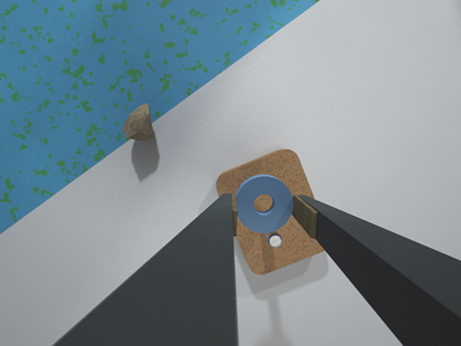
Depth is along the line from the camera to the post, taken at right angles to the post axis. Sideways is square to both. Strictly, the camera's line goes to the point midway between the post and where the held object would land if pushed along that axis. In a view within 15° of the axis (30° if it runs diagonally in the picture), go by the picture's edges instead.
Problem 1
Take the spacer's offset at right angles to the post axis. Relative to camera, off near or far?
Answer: Near

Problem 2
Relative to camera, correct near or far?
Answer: Far
